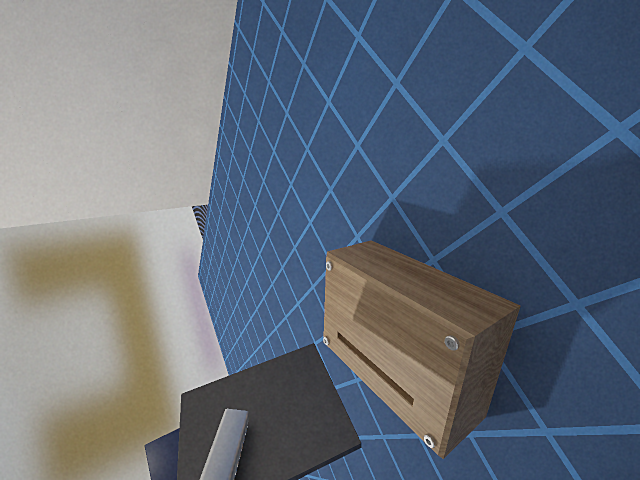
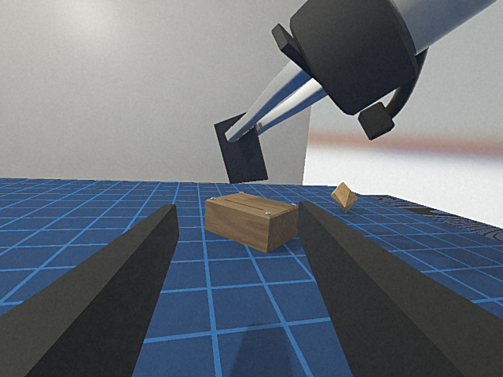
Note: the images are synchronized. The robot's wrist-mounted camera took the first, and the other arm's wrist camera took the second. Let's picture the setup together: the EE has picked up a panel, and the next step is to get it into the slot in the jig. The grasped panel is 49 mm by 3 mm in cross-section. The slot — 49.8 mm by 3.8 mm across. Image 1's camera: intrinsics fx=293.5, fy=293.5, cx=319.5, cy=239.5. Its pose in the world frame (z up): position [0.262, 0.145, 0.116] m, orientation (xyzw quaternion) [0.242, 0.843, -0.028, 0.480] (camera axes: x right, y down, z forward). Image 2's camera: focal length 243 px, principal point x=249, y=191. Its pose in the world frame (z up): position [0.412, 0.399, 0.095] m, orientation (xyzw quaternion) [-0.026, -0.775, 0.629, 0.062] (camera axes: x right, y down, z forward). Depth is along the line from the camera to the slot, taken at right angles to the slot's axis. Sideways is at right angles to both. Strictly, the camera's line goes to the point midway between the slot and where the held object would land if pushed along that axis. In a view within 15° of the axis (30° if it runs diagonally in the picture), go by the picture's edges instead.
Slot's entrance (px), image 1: x=369, y=363
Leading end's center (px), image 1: x=334, y=386
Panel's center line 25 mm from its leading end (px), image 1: x=276, y=411
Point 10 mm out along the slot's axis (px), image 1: x=353, y=373
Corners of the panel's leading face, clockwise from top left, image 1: x=314, y=342, x=361, y=442, x=361, y=447, x=314, y=347
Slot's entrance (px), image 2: x=243, y=204
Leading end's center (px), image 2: x=248, y=181
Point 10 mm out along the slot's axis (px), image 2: x=244, y=194
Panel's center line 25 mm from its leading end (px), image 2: x=241, y=156
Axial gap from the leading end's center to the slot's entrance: 23.0 mm
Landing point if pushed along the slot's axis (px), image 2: x=246, y=204
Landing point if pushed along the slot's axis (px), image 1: x=373, y=364

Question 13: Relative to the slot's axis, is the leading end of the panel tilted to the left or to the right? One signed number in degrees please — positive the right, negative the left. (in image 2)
18

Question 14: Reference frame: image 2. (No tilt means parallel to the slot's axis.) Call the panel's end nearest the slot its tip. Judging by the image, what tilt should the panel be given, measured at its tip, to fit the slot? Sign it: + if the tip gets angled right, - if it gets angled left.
-18°

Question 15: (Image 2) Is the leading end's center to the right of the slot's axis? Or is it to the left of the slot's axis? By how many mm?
Right, 3.0 mm

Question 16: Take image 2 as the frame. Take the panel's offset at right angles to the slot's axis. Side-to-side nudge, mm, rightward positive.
-3.0 mm

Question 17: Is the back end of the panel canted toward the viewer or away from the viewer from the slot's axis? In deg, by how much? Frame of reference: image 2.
Away, 1°

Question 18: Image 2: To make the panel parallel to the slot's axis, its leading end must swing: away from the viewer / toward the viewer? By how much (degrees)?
Away, 1°

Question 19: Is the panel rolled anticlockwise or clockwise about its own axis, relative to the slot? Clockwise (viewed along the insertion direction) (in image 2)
Clockwise

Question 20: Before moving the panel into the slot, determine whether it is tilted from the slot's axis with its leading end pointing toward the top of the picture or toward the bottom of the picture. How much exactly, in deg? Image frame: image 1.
Down, 6°

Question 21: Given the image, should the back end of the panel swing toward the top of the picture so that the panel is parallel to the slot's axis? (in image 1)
No
